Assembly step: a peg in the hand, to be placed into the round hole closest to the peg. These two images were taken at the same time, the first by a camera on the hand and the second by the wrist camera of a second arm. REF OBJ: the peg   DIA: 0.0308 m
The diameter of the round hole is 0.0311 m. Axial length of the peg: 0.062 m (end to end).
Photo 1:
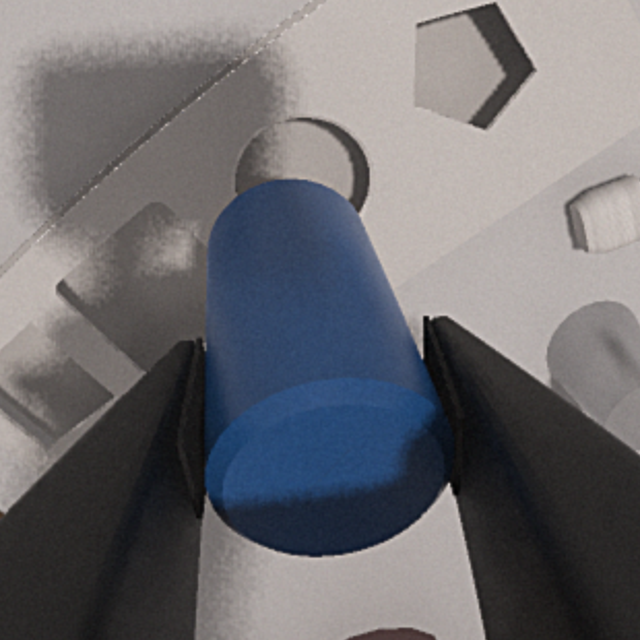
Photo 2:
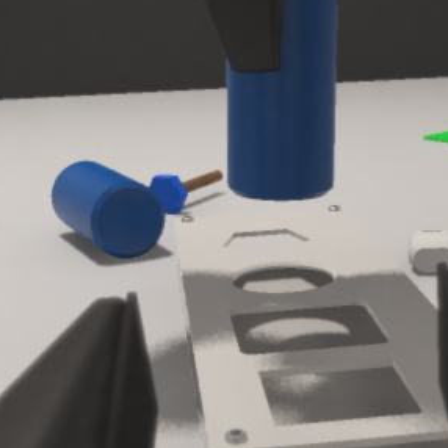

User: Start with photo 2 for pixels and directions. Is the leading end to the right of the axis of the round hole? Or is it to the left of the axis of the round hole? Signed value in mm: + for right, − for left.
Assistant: 0.4

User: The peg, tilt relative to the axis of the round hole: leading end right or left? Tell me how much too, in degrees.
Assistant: 3° left

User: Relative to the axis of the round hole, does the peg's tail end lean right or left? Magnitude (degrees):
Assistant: 3° right

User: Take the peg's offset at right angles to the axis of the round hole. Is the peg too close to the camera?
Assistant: Yes.

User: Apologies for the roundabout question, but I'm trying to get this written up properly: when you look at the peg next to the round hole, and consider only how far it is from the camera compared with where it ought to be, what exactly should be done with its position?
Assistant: Move it farther from the camera

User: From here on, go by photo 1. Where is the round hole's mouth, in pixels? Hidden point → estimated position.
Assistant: (303, 184)

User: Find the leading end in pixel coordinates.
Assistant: (287, 249)

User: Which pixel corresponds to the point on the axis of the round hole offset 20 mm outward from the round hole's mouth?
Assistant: (310, 218)

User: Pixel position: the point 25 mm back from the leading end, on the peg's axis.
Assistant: (301, 319)

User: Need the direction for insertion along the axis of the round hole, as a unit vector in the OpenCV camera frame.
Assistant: [-0.06, -0.56, 0.82]

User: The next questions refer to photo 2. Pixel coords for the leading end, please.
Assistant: (280, 192)

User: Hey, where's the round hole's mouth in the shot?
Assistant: (283, 276)

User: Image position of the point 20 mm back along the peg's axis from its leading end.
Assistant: (281, 122)

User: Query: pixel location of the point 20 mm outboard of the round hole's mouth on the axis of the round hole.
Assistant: (280, 211)

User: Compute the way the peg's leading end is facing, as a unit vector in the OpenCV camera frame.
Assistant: [0.00, 0.96, 0.29]

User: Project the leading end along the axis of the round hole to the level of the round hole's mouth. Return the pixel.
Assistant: (284, 282)

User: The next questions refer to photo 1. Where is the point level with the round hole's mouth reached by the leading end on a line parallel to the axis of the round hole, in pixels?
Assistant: (281, 198)

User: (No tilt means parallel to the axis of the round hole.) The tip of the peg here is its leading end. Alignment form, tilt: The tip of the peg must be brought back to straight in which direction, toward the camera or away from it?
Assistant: The tip must be brought back 2° away from the camera.

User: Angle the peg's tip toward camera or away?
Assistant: away

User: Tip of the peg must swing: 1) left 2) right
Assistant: 2
